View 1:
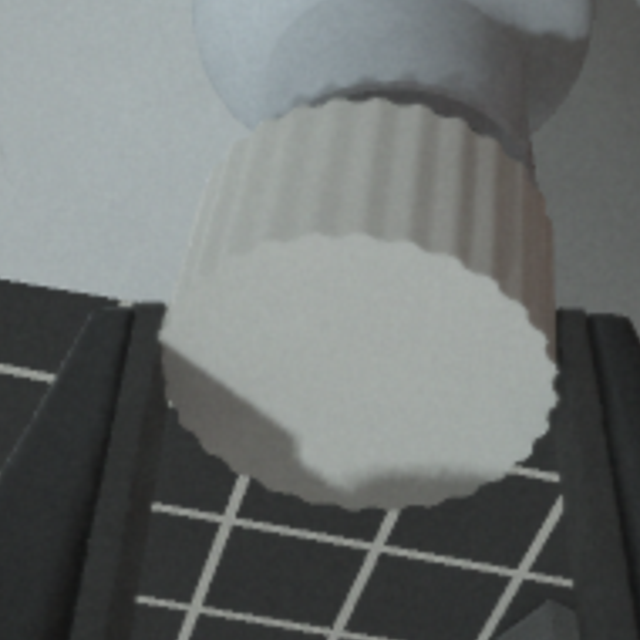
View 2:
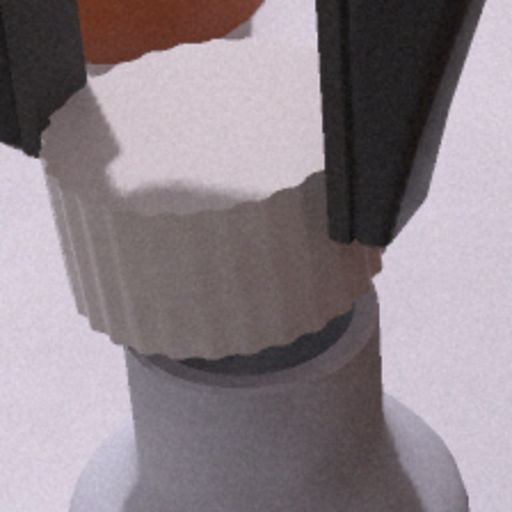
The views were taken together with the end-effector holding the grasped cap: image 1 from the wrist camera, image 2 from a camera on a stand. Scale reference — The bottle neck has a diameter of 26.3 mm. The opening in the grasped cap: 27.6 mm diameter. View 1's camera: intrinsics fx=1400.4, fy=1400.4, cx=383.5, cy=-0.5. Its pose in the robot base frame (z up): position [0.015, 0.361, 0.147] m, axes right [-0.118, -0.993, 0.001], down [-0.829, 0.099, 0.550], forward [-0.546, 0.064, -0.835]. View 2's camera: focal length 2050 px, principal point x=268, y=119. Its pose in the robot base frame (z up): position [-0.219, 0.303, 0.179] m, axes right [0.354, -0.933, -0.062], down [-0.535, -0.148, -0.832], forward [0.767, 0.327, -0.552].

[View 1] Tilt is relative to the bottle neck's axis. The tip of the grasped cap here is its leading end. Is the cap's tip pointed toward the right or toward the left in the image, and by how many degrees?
Toward the right, 5.0°
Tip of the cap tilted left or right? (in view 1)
Right
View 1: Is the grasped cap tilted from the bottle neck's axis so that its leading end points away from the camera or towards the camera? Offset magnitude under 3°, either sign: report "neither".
neither
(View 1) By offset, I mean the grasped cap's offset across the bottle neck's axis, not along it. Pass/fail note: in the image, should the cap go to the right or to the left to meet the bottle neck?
To the right
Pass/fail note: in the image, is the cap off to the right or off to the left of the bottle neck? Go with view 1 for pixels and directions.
Off to the left
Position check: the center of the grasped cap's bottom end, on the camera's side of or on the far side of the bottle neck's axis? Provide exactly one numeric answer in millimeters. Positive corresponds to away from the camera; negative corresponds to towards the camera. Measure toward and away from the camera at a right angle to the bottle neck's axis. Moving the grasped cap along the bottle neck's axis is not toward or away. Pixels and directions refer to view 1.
0
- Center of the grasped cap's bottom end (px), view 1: x=374, y=240
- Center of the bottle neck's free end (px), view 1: x=395, y=198
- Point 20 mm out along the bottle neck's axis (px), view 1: x=396, y=364
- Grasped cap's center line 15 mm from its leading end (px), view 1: x=357, y=369
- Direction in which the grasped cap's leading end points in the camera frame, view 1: [0.09, -0.55, 0.83]
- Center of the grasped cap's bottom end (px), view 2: x=227, y=259
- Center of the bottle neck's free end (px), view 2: x=249, y=305
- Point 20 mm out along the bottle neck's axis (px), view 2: x=235, y=142
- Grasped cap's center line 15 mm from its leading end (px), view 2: x=205, y=132
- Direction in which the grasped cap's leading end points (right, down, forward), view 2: [0.14, 0.85, 0.51]
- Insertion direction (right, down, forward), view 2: [0.06, 0.83, 0.55]
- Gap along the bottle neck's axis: 5 mm
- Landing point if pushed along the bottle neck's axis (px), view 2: x=231, y=302
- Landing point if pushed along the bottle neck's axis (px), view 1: x=374, y=200
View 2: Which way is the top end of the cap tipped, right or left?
It's tipped left.
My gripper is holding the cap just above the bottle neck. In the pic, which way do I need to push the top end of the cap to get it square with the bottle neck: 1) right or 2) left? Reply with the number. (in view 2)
1
